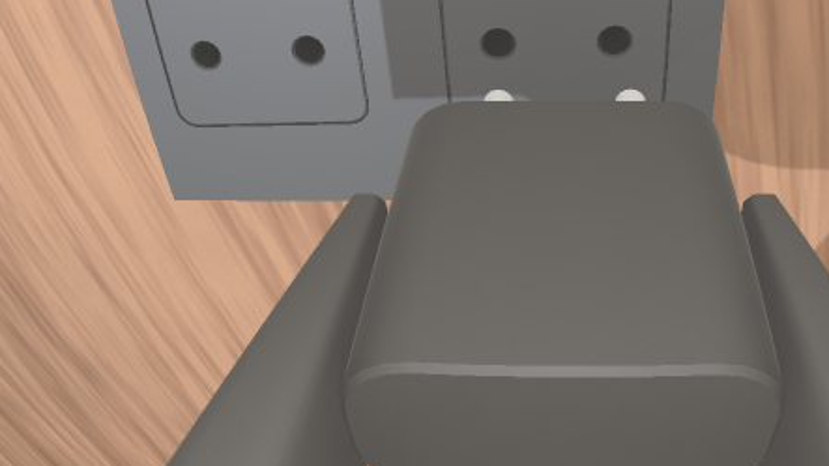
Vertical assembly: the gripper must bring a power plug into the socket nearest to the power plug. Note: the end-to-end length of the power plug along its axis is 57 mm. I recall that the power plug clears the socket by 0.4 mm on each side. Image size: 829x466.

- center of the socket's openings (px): [556, 42]
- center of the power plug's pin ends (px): [564, 100]
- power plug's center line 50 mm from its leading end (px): [562, 379]
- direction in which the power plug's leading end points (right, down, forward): [0.06, -0.54, 0.84]
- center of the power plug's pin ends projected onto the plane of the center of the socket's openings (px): [560, 46]
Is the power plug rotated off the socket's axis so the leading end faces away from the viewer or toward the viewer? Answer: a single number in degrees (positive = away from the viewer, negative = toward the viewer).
0
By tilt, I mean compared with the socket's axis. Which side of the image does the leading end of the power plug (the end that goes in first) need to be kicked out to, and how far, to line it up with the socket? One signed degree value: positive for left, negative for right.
2°
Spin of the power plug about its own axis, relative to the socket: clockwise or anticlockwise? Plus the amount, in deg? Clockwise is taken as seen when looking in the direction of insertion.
0°
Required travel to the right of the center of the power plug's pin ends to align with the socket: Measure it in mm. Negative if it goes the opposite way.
-1
